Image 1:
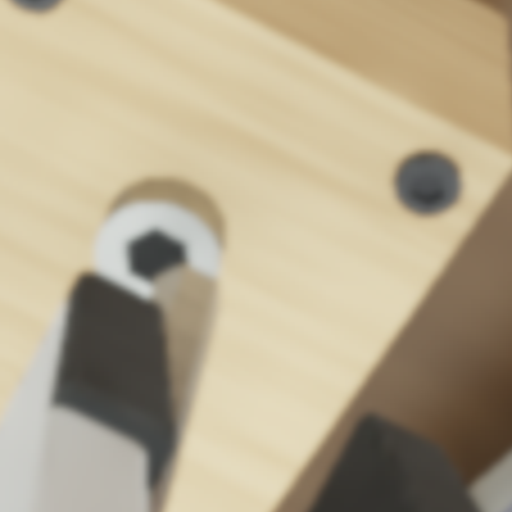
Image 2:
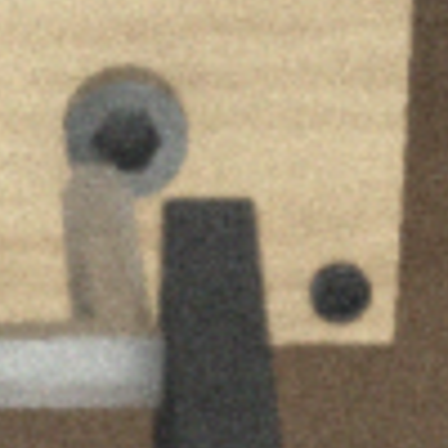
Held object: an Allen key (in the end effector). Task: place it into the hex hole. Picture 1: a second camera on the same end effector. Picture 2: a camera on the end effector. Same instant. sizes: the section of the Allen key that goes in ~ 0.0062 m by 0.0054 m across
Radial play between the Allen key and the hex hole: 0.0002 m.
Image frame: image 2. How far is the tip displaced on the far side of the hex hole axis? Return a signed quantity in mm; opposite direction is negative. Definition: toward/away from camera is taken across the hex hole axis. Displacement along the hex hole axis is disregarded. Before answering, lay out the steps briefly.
Image 2: tip at (95, 191), hex hole at (126, 141)
Image 1: tip at (188, 292), hex hole at (157, 258)
Let g be the gap along the axis, d the offset away from image 2's camera, and s the offset to the right in image 2
s ≈ -3.2 mm
In image 2 it looks 4.0 mm out along the axis: 0.31 g + 0.95 d + 0.03 s = 4.0
In image 1 it looks 1.9 mm out along the axis: 0.52 g - 0.85 d - 0.09 s = 1.9
Solving: g = 6.6 mm, d = 2.2 mm
Answer: 2.2
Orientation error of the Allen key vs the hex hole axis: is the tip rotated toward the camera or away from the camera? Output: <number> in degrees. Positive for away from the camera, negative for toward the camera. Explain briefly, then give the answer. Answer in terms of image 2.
If it were straight, the Allen key would be seen about 19° from end-on
It's seen about 21° from end-on
Its rear end leans 21 - 19 = 2° away from the camera, so its tip points toward the camera
Answer: -2
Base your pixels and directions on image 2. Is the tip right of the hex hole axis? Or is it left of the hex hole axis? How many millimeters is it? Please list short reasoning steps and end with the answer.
Tip at (95, 191), hex hole at (126, 141)
Gap along the axis ≈ 6.6 mm
Pushed straight in, it lands at (93, 166)
Its miss has a component of 35.1 px left
Scale that way ≈ 11.11 px/mm
Offset = 35.1 / 11.11 = 3.2 mm
Answer: 3.2 mm left
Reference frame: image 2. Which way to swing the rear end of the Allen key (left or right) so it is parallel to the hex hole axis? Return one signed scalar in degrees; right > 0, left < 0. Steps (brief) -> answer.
Tip at (95, 191)
30 mm back along its center line: (113, 335)
If it were straight, that would be at (102, 326)
The difference has a component of 9.8 px right
At about 13.62 px/mm, that's 9.8 / 13.62 = 0.7 mm
Its rear end leans asin(0.7 / 30) = 1° that way, so its tip points left
Answer: -1
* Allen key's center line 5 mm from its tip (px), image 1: (179, 322)
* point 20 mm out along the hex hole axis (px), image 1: (117, 386)
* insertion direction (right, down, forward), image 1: [0.17, -0.45, 0.88]
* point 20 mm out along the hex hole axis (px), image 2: (135, 217)
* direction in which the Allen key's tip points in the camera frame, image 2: [-0.03, -0.32, 0.95]
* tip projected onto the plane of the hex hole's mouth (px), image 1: (199, 253)
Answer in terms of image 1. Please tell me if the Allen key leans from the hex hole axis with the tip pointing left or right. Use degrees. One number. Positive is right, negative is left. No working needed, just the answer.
1
